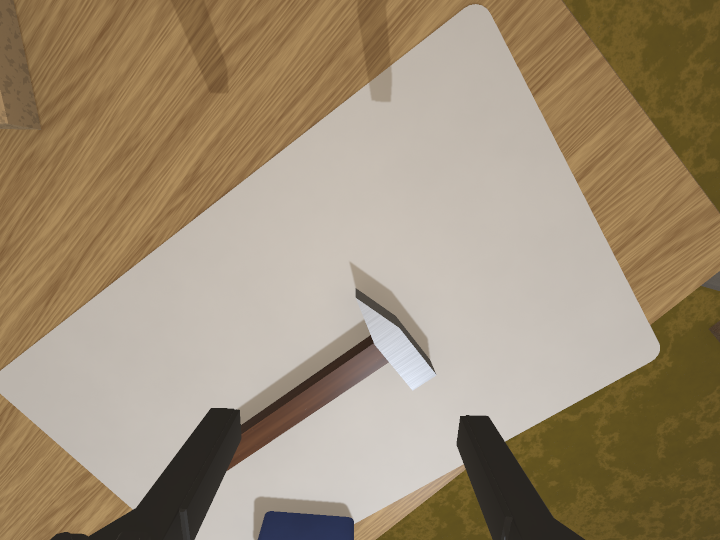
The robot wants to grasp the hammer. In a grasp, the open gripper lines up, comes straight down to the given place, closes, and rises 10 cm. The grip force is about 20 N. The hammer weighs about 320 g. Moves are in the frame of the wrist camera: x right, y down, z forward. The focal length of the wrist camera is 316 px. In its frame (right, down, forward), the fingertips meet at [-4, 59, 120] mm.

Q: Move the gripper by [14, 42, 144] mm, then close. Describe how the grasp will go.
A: A finger hits the hammer on the way in.
